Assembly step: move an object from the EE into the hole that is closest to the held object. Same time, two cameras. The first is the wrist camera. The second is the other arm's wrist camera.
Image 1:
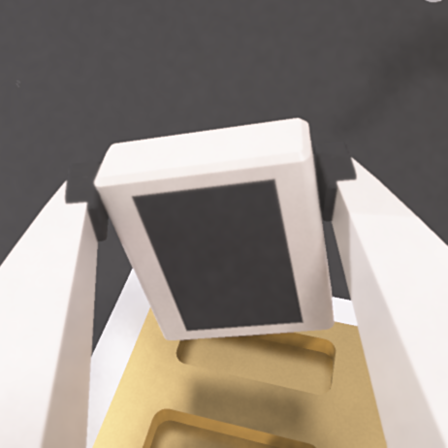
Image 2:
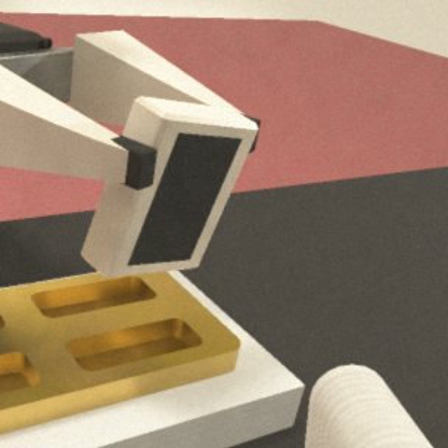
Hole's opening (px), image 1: (255, 351)
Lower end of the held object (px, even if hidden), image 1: (248, 315)
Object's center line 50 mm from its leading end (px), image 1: (207, 174)
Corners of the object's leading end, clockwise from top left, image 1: (176, 303), (326, 291), (329, 328), (169, 339)
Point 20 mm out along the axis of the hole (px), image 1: (256, 318)
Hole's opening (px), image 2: (135, 342)
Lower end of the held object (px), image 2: (140, 263)
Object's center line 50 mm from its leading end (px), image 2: (192, 132)
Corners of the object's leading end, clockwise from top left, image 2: (82, 257), (171, 250), (193, 268), (104, 278)
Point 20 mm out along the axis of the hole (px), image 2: (142, 296)
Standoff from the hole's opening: 30.5 mm
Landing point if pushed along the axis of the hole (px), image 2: (131, 333)
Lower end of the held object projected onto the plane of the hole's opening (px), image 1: (248, 366)
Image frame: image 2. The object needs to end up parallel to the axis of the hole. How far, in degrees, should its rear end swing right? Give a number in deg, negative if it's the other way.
-13
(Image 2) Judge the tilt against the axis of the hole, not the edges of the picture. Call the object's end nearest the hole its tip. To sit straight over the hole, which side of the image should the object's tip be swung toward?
Right
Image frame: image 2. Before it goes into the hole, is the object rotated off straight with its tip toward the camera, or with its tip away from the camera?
It's rotated with its tip toward the camera.
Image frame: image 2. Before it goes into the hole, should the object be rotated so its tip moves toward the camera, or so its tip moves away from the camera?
It should be rotated so its tip moves away from the camera.
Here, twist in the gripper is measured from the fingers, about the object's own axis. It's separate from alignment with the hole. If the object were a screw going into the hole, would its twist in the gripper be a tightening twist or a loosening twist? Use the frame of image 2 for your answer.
It would be a tightening twist of 9 degrees.
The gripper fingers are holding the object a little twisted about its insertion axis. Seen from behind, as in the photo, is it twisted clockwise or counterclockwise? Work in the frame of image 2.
Clockwise
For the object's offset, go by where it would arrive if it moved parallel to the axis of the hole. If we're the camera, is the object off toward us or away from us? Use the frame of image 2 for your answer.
away from us
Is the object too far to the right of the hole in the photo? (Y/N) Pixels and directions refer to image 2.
N
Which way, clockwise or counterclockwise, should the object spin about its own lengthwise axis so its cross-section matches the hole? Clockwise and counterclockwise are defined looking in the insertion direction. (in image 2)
Clockwise
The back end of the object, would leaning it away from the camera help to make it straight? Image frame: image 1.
No
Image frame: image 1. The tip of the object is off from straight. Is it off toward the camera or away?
toward
